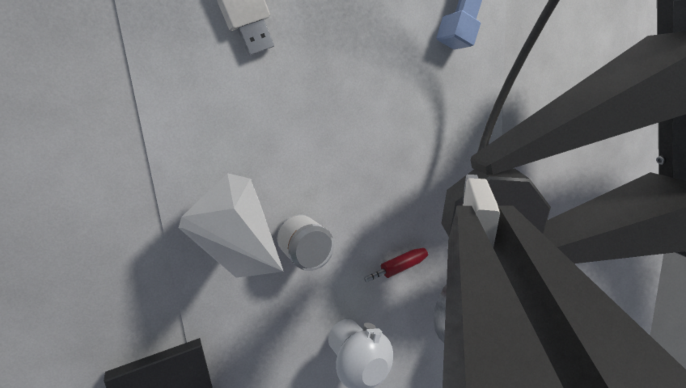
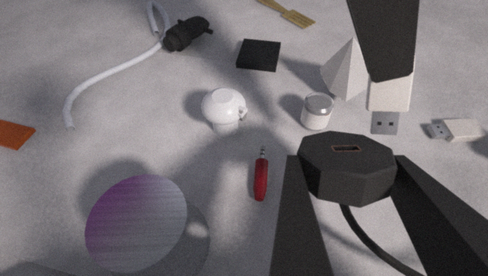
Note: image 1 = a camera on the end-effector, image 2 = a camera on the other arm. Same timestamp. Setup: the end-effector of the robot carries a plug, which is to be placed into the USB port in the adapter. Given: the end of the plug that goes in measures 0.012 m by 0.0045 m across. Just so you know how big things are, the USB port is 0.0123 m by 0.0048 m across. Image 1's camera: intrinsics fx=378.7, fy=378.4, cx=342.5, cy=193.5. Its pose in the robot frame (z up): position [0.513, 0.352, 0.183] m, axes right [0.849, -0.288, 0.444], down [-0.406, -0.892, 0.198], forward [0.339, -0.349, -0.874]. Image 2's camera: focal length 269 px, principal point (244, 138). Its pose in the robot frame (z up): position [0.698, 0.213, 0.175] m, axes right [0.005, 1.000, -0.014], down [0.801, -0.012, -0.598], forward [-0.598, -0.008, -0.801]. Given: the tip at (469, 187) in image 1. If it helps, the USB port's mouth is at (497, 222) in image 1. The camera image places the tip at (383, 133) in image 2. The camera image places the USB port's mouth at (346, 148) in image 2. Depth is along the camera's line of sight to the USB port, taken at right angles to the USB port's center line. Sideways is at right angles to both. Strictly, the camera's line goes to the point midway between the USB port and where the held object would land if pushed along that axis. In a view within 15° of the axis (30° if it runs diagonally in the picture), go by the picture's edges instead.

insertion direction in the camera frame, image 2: [0.01, 0.90, 0.43]
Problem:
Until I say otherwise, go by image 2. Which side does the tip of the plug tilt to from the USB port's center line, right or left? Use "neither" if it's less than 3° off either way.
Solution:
right
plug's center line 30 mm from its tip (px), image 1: (480, 221)
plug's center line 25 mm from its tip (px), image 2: (389, 83)
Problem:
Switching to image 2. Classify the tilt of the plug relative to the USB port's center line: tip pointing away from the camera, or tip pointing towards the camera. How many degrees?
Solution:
towards, 9.2°
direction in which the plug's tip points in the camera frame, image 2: [0.02, 0.97, 0.26]
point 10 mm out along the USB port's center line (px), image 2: (349, 129)
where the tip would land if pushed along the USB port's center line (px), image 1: (467, 185)
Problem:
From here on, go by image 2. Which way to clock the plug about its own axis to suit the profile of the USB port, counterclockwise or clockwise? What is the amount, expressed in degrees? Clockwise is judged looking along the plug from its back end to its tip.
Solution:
counterclockwise, 19.4°
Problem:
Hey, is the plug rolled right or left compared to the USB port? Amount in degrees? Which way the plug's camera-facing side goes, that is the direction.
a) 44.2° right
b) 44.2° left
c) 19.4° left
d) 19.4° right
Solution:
c
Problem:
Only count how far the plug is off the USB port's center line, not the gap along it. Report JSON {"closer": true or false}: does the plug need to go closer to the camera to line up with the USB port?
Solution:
{"closer": true}
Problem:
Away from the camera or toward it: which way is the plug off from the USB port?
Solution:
away
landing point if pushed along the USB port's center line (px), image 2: (381, 139)
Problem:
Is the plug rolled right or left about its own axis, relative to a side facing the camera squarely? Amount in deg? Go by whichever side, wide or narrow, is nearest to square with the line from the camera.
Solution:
right, 10.6°
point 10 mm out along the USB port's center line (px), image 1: (506, 232)
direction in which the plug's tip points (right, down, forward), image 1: [0.17, -0.41, 0.89]
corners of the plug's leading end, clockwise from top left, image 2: (369, 132), (395, 133), (397, 135), (370, 134)
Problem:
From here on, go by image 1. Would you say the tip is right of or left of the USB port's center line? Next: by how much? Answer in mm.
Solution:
left, 16 mm
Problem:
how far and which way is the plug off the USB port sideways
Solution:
16 mm left
